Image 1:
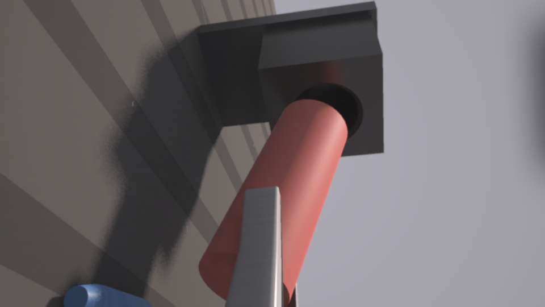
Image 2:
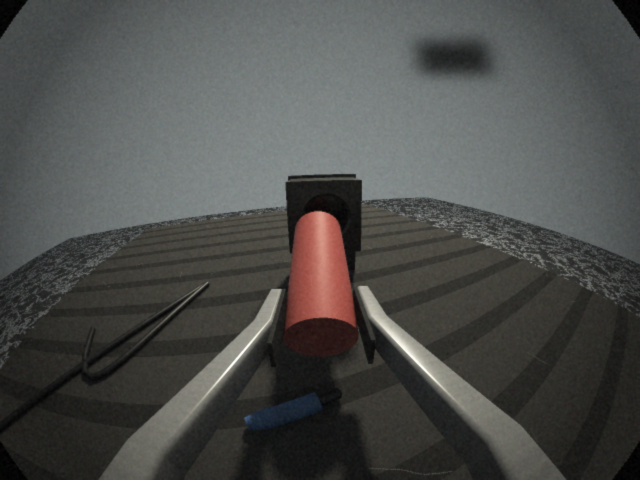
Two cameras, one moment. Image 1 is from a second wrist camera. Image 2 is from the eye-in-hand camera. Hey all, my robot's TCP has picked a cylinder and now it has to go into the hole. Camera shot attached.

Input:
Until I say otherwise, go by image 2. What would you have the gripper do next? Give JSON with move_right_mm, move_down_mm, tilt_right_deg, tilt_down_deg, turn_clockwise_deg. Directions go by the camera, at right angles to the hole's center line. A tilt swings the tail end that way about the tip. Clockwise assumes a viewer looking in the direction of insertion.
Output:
{"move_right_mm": 6.3, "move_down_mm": -5.1, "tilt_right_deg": 0, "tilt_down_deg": -16, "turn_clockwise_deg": 0}
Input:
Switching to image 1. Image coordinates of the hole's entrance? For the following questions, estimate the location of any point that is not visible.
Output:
(324, 116)
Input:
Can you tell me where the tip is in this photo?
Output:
(313, 128)
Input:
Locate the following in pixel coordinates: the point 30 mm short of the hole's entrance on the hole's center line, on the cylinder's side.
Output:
(327, 158)
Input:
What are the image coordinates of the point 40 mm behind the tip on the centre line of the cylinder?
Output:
(283, 195)
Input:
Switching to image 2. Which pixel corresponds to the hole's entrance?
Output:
(326, 217)
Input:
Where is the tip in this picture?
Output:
(317, 231)
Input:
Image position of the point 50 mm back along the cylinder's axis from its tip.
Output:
(319, 288)
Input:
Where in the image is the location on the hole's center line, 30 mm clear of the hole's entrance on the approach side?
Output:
(328, 228)
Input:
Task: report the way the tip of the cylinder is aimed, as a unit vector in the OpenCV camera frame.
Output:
[-0.02, -0.56, 0.83]
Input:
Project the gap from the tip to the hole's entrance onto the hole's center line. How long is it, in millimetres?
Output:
17.9 mm
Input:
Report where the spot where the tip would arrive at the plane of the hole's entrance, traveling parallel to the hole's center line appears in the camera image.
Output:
(317, 224)
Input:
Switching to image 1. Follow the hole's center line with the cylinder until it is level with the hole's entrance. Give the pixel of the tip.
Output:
(312, 105)
